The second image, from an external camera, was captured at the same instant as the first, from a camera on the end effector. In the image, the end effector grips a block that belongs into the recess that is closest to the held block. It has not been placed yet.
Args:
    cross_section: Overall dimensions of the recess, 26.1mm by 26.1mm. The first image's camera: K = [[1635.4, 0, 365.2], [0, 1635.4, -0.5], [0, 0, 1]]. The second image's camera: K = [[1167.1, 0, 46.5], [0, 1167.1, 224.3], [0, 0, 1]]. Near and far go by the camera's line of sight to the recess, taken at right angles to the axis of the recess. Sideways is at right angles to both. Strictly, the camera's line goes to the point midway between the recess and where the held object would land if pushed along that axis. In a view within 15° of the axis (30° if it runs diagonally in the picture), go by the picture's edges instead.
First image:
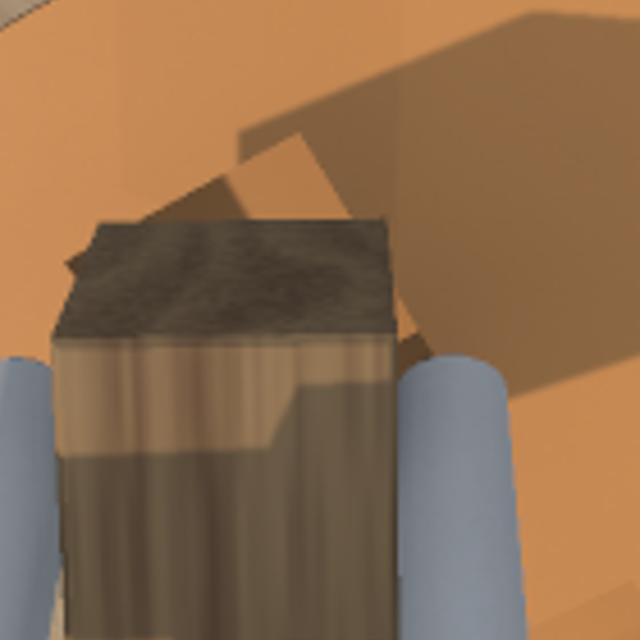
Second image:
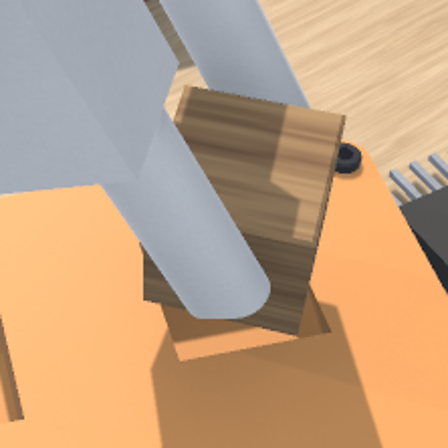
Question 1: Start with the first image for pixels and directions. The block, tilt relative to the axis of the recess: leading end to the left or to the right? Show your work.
Leading end at (246, 351)
20 mm back along its center line: (233, 459)
If it were straight, that would be at (200, 456)
The difference has a component of 30.9 px to the right
At about 13.07 px/mm, that's 30.9 / 13.07 = 2.4 mm
Its tail end leans asin(2.4 / 20) = 7° that way, so its leading end points to the left
=> left

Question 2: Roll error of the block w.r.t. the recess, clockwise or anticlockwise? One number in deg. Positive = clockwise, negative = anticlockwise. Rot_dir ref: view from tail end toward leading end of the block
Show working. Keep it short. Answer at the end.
Across its leading end, its midline runs from (112, 354) to (379, 349)
Matched to the recess, that would run from (133, 416) to (361, 286)
So it's rolled about 30° clockwise
=> 30

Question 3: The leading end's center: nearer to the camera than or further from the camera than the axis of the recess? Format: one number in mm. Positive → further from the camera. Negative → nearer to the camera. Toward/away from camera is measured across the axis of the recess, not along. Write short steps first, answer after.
The first image: leading end at (246, 351), recess at (252, 315)
The second image: leading end at (236, 257), recess at (231, 285)
Let g be the gap along the axis, d the offset away from the first image's camera, and s the offset to the right in the first image
s ≈ 0.9 mm
In the first image it looks 3.1 mm out along the axis: 0.41 g + 0.91 d - 0.01 s = 3.1
In the second image it looks 4.8 mm out along the axis: 0.63 g + 0.38 d - 0.68 s = 4.8
Solving: g = 9.0 mm, d = -0.6 mm
=> -0.6

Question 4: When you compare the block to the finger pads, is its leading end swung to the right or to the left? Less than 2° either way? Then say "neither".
neither

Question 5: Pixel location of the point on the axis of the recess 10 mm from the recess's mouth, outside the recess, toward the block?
(232, 357)

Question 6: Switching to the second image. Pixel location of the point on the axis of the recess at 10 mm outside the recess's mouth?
(237, 248)

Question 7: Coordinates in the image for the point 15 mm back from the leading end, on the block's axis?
(242, 204)

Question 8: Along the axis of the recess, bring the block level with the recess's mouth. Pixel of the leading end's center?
(231, 290)

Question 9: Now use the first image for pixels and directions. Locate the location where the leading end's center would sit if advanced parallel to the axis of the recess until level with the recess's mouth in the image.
(263, 313)

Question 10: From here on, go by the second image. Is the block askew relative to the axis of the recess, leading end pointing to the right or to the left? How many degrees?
1° right
